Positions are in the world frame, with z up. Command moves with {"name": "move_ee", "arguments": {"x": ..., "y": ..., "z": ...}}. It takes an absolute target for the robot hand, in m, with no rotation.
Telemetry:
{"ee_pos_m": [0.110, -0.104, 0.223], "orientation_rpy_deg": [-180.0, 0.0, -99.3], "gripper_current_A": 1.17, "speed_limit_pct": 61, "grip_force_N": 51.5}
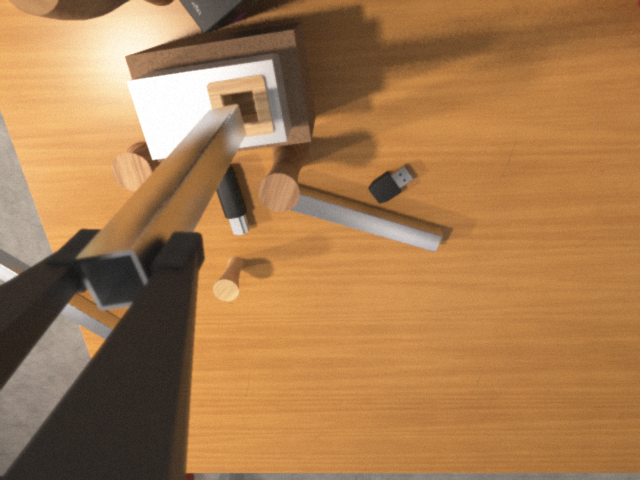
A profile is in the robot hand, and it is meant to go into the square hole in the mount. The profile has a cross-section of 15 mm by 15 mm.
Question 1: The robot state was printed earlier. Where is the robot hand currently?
[0.110, -0.104, 0.223]
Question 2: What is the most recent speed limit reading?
61%
